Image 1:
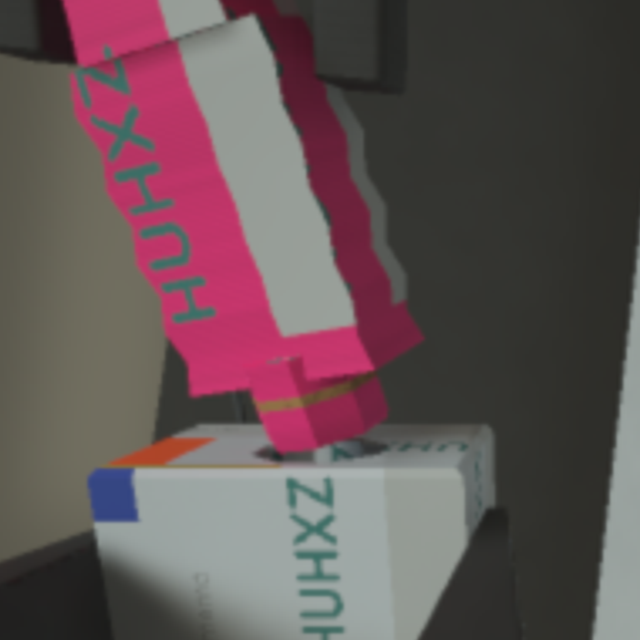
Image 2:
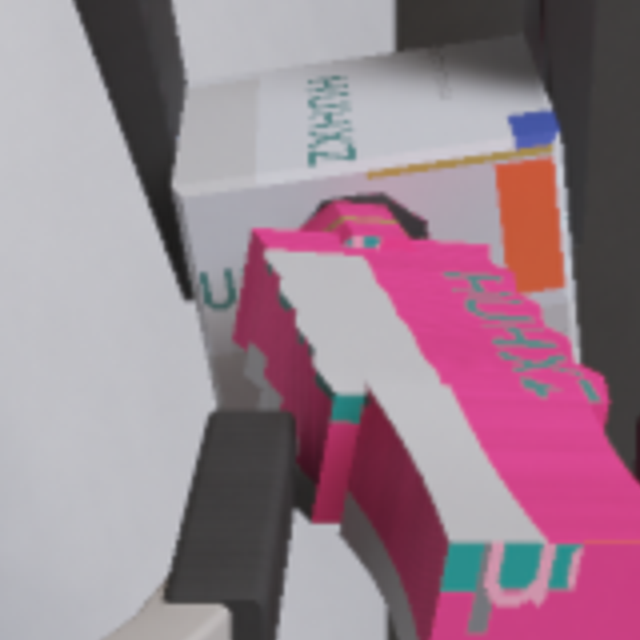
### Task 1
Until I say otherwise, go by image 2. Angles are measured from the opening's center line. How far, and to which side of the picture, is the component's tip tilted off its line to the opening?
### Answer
12° to the left
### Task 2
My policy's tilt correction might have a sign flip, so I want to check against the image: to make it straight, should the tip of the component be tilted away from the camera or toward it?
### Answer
The tip should be tilted toward the camera.
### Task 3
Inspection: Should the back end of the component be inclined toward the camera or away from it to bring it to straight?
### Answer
The back end should be inclined 9° away from the camera.
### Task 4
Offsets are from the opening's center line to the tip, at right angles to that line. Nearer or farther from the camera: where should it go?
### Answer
farther
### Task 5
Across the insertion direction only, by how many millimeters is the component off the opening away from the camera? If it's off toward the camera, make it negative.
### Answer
-1.3 mm
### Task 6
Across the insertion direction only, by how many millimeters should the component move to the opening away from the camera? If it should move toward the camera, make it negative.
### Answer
+1.3 mm
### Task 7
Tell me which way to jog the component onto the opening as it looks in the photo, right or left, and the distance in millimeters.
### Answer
Right, 1.9 millimeters
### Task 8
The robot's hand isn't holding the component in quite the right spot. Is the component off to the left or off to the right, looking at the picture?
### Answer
It's off to the left.
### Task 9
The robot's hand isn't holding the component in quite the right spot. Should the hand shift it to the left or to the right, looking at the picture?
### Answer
It should shift it to the right.
